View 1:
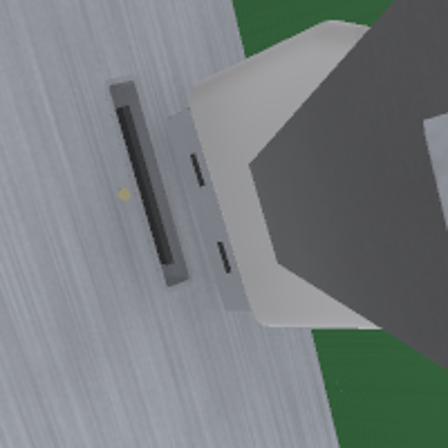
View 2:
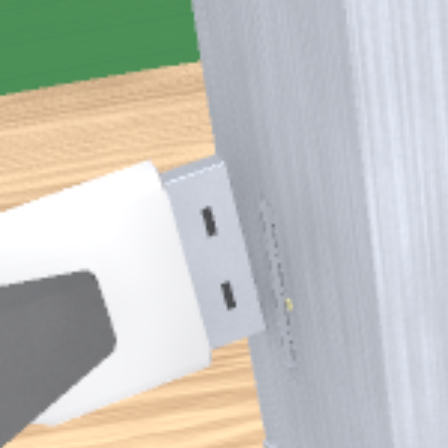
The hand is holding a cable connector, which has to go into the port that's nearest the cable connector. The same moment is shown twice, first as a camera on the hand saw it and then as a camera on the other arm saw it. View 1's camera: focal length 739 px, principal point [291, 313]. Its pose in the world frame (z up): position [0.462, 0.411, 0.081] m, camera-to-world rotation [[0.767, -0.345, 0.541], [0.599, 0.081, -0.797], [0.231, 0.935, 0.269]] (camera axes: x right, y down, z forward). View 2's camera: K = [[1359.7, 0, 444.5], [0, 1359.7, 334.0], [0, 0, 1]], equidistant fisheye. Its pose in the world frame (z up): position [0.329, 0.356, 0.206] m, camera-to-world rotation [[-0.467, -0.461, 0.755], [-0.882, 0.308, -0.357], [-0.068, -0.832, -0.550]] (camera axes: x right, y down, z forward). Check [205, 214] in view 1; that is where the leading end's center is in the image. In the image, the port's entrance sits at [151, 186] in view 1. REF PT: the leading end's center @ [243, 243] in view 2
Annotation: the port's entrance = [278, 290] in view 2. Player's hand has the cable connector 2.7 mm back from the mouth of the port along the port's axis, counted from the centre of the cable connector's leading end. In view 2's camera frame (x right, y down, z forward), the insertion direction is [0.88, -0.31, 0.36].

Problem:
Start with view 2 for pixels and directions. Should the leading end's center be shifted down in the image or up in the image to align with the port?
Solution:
Down
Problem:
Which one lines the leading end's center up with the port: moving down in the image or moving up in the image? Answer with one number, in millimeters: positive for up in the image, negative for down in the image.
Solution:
-9.5
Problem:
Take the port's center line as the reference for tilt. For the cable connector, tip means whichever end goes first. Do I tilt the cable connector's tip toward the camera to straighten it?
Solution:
No.
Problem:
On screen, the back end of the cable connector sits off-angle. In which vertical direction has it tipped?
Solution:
Down
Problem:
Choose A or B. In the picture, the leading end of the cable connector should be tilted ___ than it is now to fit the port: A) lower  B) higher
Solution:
A
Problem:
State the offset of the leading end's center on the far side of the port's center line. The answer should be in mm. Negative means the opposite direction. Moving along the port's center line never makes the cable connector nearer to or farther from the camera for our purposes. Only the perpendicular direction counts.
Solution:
2.7
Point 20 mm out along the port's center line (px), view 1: [212, 179]
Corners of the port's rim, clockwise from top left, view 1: [108, 85], [133, 80], [190, 279], [167, 287]
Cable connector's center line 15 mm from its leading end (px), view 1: [255, 203]
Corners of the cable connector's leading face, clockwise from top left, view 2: [218, 152], [226, 161], [267, 330], [259, 318]
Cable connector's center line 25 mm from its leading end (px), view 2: [106, 293]
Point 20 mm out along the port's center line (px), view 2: [168, 327]
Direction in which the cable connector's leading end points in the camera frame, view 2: [0.89, -0.35, 0.28]
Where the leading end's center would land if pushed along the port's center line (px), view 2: [258, 239]
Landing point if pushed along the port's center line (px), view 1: [197, 214]
